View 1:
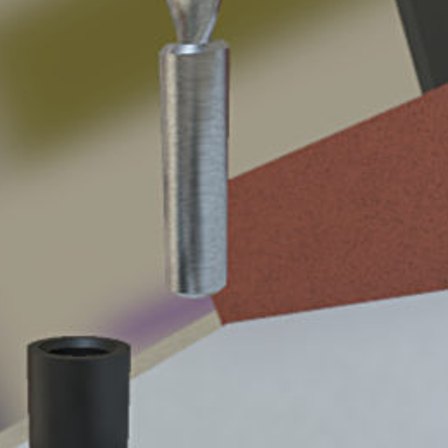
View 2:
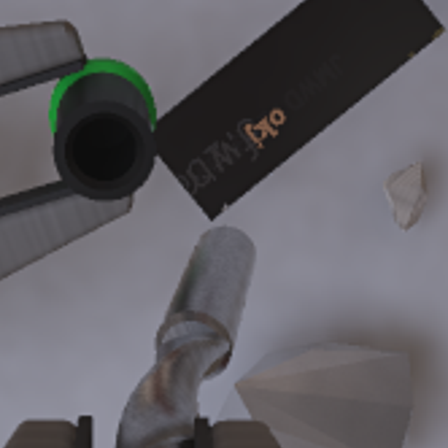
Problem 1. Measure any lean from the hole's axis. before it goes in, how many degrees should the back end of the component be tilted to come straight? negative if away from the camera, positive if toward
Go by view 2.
-4.2°
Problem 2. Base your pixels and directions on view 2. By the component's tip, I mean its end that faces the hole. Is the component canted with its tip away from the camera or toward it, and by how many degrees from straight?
Tip away from the camera, 4.2°
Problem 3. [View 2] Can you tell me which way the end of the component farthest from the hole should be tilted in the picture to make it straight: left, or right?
Right
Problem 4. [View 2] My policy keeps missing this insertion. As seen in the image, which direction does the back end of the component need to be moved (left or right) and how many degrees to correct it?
Right, 12.9 degrees
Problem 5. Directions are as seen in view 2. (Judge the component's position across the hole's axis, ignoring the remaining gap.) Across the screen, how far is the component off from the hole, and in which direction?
17 mm to the right
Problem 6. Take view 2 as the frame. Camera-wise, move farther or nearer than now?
Nearer
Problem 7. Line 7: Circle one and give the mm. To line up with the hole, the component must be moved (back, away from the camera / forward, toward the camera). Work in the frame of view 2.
Forward, toward the camera, 20 mm
